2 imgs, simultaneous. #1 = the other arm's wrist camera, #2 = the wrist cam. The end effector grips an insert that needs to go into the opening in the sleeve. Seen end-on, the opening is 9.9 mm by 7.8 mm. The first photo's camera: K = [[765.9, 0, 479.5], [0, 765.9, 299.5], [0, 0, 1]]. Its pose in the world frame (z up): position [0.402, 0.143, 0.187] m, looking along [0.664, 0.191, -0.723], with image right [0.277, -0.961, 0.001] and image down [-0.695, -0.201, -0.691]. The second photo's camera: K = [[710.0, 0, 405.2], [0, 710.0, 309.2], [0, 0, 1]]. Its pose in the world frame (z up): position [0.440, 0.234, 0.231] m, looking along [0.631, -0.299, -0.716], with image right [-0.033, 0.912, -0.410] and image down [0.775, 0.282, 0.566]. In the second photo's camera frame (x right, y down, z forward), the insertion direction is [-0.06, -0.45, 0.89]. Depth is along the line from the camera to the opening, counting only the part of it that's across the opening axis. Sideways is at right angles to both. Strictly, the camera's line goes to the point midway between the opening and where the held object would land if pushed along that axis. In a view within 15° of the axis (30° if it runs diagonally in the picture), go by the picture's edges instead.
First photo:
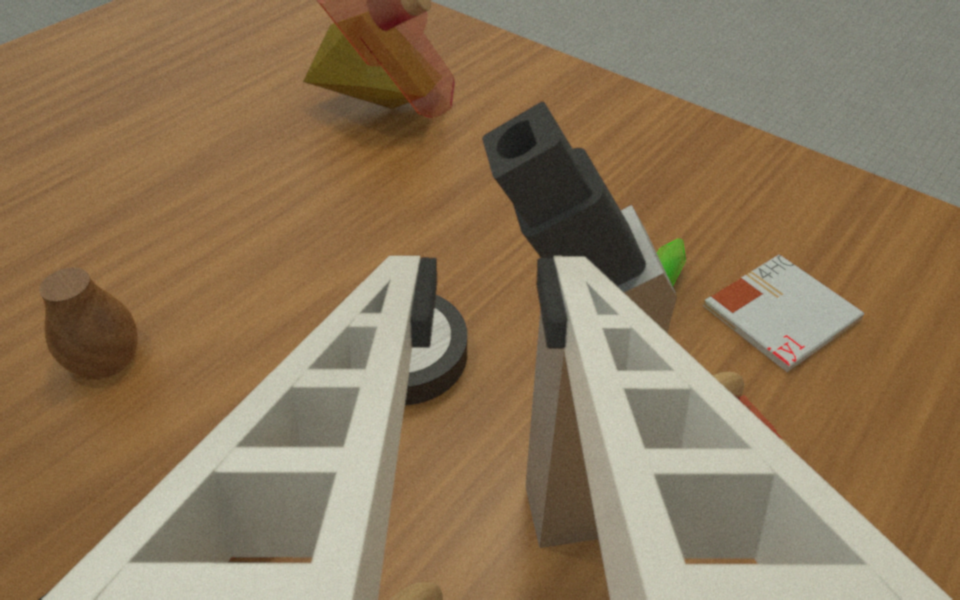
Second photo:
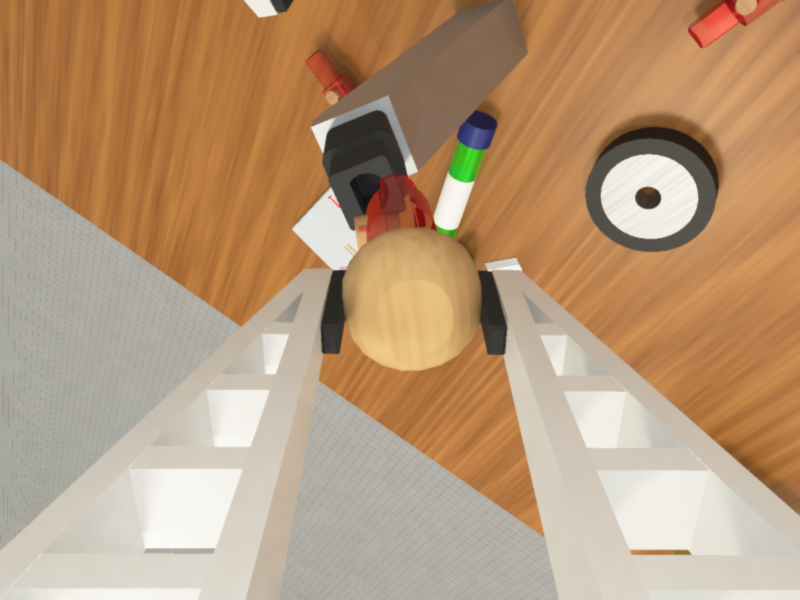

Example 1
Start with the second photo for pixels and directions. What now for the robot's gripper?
Roll the insert 15° anticlockwise, as seen from its rear end. Shift the insert 5.9 mm to the left and 4.7 mm further from the camera. Then guide it straight in.
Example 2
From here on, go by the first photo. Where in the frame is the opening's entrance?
(519, 139)
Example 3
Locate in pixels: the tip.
(442, 100)
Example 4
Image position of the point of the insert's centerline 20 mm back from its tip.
(375, 8)
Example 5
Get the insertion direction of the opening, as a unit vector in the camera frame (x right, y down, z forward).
[0.49, 0.54, 0.68]
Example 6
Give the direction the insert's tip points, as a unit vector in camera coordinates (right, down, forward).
[0.49, 0.54, 0.68]
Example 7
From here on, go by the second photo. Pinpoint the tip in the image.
(395, 195)
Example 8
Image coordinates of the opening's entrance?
(367, 194)
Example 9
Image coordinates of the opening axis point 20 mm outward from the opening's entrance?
(369, 224)
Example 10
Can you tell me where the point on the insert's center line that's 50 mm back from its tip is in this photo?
(412, 303)
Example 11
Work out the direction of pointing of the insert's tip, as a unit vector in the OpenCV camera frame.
[-0.06, -0.45, 0.89]
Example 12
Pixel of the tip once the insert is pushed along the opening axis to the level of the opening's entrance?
(391, 171)
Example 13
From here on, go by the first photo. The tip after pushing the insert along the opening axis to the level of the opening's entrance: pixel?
(490, 166)
